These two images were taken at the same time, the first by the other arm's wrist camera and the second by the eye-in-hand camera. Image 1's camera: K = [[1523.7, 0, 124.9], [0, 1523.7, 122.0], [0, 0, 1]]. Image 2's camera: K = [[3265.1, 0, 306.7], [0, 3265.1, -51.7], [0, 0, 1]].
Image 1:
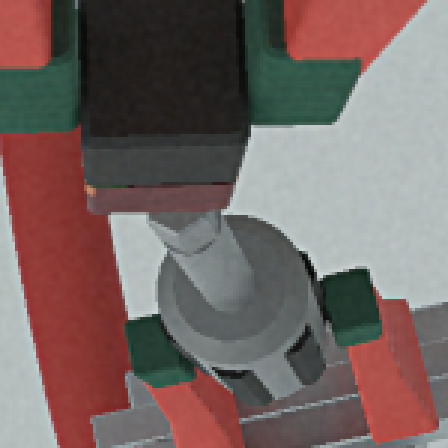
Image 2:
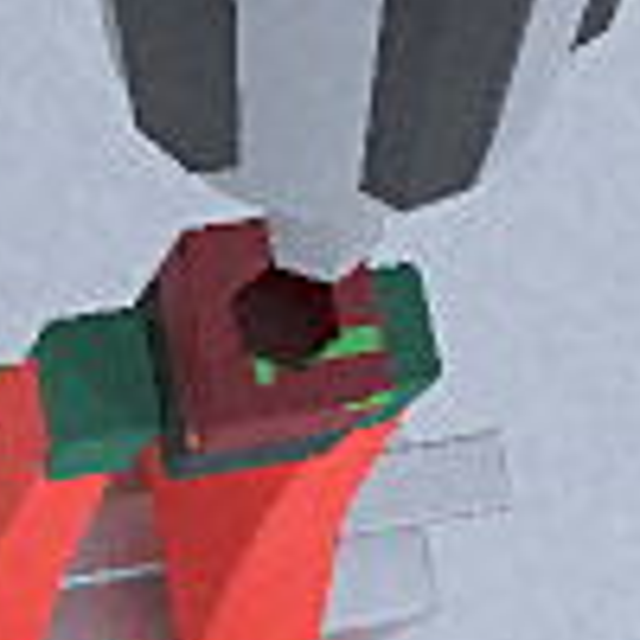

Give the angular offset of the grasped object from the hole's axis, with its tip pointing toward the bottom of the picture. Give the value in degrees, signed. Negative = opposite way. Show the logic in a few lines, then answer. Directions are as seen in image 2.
Tip at (321, 225)
30 mm back along its center line: (330, 115)
If it were straight, that would be at (427, 98)
The difference has a component of 20.0 px toward the bottom of the picture
At about 17.54 px/mm, that's 20.0 / 17.54 = 1.1 mm
Its back end leans asin(1.1 / 30) = 2° that way, so its tip points toward the top of the picture
So: -2

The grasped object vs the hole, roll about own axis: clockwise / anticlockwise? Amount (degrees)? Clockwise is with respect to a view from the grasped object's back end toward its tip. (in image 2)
anticlockwise, 1°

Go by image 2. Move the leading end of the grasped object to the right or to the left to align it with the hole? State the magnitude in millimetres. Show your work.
Tip at (321, 225), hole at (286, 314)
Gap along the axis ≈ 28.1 mm
Pushed straight in, it lands at (245, 317)
Its miss has a component of 40.7 px to the left
Scale that way ≈ 13.73 px/mm
Offset = 40.7 / 13.73 = 3.0 mm
So: right, 3.0 mm

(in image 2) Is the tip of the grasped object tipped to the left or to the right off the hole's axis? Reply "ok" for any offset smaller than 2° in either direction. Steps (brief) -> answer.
Tip at (321, 225)
30 mm back along its center line: (330, 115)
If it were straight, that would be at (427, 98)
The difference has a component of 95.2 px to the left
At about 17.83 px/mm, that's 95.2 / 17.83 = 5.3 mm
Its back end leans asin(5.3 / 30) = 10° that way, so its tip points to the right
So: right
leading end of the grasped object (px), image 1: (176, 203)
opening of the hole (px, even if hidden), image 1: (155, 138)
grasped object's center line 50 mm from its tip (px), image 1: (227, 281)
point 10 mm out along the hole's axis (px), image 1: (153, 165)
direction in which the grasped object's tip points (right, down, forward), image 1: [-0.18, -0.28, -0.94]
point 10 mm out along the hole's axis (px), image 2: (313, 284)
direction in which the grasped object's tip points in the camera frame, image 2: [-0.01, 0.28, 0.96]
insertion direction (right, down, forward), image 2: [-0.19, 0.31, 0.93]
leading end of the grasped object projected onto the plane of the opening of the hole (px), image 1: (186, 134)

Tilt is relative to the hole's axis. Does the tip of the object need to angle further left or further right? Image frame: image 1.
Further right

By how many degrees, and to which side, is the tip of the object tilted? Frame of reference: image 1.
10° to the left
